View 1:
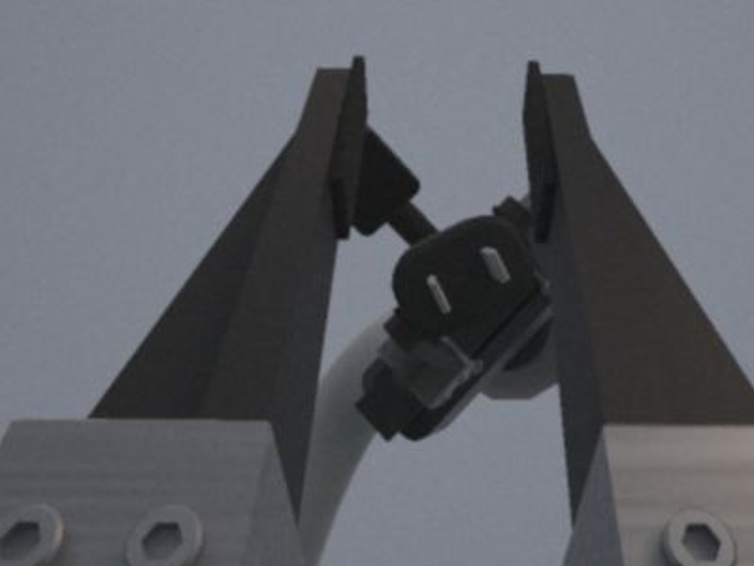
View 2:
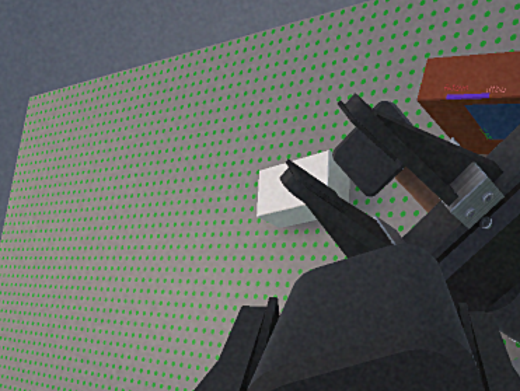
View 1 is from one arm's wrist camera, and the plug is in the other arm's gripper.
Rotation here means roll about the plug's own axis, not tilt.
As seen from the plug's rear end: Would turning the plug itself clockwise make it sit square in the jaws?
Yes
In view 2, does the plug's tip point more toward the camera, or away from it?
Away
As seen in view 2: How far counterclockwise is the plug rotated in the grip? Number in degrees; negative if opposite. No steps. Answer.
18.8
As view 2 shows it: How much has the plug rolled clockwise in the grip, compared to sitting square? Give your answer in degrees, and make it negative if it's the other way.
-18.8
